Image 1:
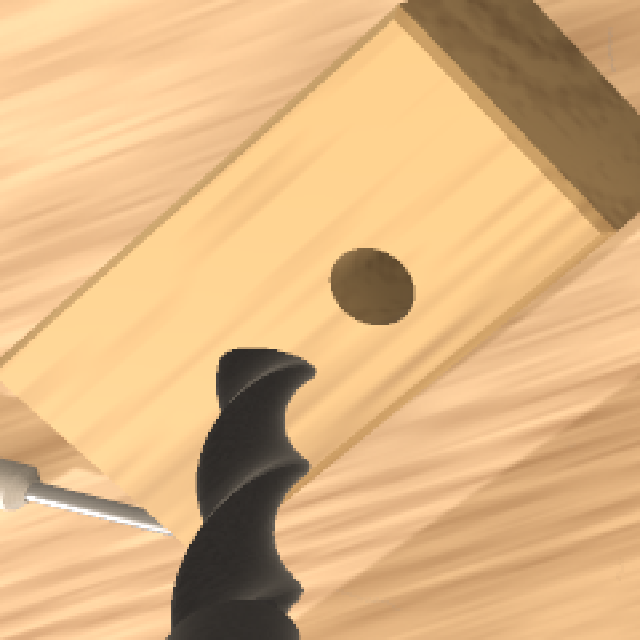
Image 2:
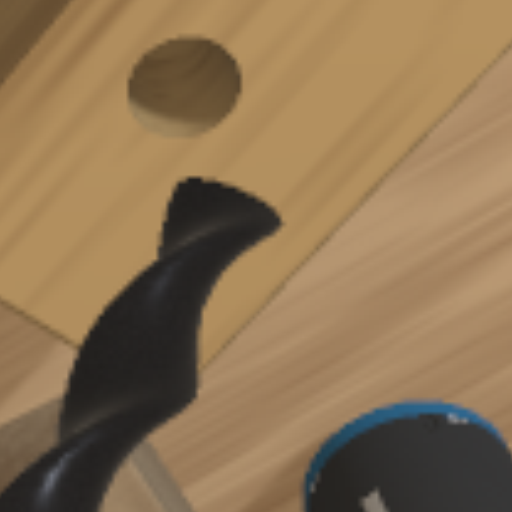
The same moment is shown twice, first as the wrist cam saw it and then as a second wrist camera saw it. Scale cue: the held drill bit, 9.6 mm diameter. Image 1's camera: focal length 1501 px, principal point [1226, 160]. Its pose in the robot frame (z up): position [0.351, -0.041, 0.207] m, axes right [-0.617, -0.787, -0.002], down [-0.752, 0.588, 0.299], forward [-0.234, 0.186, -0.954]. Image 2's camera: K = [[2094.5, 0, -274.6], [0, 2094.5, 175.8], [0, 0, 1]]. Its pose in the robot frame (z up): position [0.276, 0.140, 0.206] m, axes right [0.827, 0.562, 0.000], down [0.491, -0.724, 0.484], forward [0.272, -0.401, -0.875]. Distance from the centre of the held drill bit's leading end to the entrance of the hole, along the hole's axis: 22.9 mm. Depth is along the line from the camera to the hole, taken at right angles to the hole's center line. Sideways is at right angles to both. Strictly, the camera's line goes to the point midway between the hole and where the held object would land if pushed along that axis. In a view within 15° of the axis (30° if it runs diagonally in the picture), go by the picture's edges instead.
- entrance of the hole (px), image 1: [372, 287]
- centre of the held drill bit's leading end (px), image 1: [268, 366]
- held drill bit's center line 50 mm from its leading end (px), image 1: [238, 595]
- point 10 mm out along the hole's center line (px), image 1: [327, 318]
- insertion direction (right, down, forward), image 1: [0.00, -0.30, 0.95]
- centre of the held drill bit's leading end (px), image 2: [228, 205]
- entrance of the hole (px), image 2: [183, 88]
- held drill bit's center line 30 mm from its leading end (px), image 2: [110, 422]
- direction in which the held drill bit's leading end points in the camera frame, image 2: [0.47, -0.53, 0.71]
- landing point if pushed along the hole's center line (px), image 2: [177, 85]
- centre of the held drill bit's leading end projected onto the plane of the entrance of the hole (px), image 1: [376, 290]
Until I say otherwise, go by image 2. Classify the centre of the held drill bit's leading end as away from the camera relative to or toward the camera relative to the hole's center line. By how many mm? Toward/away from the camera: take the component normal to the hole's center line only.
0 mm
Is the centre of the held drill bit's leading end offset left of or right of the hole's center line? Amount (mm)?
0 mm
